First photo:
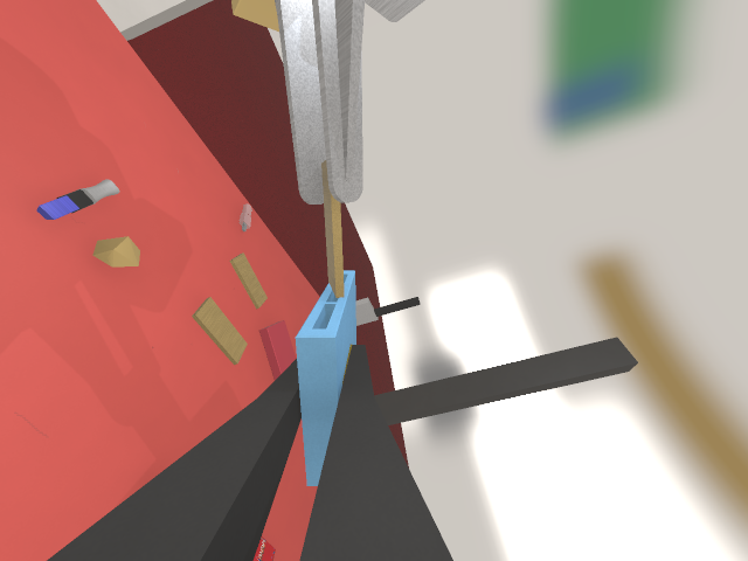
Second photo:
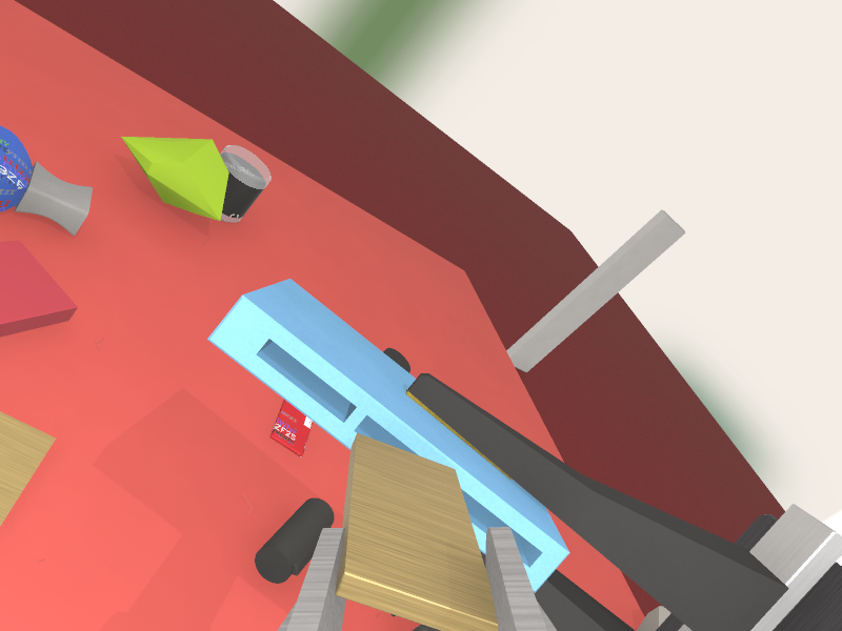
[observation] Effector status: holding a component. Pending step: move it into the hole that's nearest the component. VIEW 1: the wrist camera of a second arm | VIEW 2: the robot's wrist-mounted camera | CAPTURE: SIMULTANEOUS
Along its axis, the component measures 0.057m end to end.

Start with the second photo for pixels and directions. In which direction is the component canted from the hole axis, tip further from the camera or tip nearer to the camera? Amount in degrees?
2° nearer
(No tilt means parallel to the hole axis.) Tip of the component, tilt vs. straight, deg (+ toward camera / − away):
2°
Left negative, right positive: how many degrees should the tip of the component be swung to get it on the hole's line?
2°
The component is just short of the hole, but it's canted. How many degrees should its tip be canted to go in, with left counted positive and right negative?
-2°
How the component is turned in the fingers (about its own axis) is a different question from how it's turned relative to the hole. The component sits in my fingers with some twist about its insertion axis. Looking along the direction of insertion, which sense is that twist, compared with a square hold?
Clockwise
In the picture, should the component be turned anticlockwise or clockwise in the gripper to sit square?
anticlockwise
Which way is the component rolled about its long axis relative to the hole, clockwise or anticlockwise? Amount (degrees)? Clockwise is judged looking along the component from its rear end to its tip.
17° anticlockwise
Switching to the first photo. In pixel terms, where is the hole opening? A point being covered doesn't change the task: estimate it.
(335, 293)
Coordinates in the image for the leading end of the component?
(335, 289)
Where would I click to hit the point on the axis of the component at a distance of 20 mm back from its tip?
(333, 247)
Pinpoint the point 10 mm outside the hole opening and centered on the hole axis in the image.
(334, 273)
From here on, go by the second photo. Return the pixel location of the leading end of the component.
(403, 458)
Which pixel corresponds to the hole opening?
(403, 456)
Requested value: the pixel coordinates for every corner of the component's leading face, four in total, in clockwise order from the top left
(357, 432), (455, 468), (448, 483), (350, 447)
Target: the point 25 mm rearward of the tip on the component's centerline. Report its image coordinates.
(408, 508)
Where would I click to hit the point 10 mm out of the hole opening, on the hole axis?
(402, 471)
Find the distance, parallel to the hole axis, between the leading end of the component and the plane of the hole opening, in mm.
2 mm
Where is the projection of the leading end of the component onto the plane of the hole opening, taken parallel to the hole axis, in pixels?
(403, 455)
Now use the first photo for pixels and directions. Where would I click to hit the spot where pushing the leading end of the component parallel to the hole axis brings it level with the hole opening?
(335, 293)
